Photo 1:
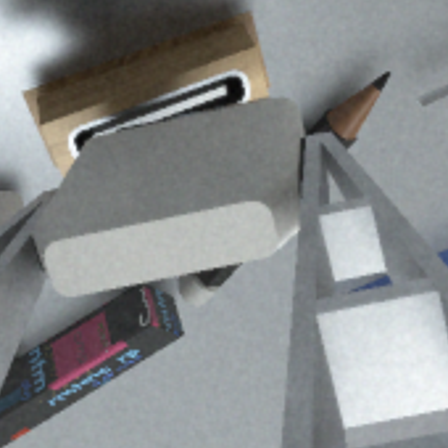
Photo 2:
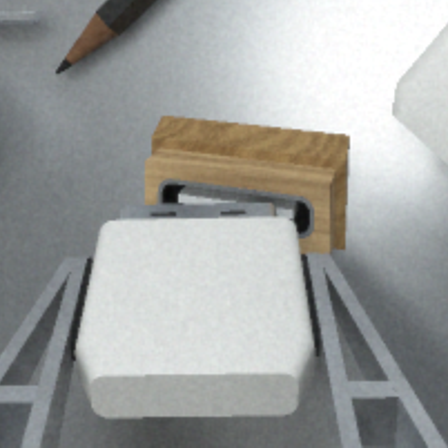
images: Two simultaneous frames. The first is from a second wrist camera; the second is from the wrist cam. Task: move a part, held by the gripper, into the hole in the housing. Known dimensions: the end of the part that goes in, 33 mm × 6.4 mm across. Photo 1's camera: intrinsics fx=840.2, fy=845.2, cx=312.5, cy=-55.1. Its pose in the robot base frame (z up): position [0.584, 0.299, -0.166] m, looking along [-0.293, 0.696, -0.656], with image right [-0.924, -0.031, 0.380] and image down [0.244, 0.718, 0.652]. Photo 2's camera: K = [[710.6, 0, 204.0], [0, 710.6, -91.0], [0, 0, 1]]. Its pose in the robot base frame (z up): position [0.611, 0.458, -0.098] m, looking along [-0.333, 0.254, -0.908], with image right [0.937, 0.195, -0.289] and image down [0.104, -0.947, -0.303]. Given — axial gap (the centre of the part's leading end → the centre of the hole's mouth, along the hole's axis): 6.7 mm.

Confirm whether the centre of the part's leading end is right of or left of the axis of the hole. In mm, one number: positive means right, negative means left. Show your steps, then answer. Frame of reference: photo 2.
Leading end at (198, 215), hole at (233, 207)
Gap along the axis ≈ 6.7 mm
Pushed straight in, it lands at (208, 202)
Its miss has a component of 25.3 px left
Scale that way ≈ 4.36 px/mm
Offset = 25.3 / 4.36 = 5.8 mm
Answer: -5.8
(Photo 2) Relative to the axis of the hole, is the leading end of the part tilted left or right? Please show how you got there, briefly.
Leading end at (198, 215)
30 mm back along its center line: (195, 337)
If it were straight, that would be at (144, 286)
The difference has a component of 46.3 px right
At about 5.49 px/mm, that's 46.3 / 5.49 = 8.4 mm
Its tail end leans asin(8.4 / 30) = 16° that way, so its leading end points left
Answer: left
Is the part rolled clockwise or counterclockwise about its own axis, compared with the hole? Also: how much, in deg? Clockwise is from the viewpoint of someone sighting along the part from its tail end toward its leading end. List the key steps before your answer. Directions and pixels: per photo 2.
Across its leading end, its midline runs from (121, 216) to (276, 213)
Matched to the hole, that would run from (122, 217) to (276, 213)
So it's rolled about 1° clockwise
Answer: clockwise, 1 degree
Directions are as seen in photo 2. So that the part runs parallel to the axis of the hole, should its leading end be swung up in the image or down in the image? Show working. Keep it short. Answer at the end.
Leading end at (198, 215)
30 mm back along its center line: (195, 337)
If it were straight, that would be at (144, 286)
The difference has a component of 51.2 px down in the image
At about 5.75 px/mm, that's 51.2 / 5.75 = 8.9 mm
Its tail end leans asin(8.9 / 30) = 17° that way, so its leading end points up in the image
Answer: down
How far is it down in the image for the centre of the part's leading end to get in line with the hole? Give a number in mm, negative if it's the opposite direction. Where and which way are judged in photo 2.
0.3
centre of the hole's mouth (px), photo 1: (162, 116)
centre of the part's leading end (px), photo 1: (198, 127)
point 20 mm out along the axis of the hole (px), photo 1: (184, 183)
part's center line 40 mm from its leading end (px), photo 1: (161, 247)
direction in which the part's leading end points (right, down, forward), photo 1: [0.00, -0.21, 0.98]
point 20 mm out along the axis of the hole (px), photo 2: (205, 249)
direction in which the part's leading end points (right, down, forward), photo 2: [0.01, -0.30, 0.95]
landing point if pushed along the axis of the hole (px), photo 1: (191, 106)
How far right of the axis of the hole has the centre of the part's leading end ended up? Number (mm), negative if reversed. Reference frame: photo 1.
5.8
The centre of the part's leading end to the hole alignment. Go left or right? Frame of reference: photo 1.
left
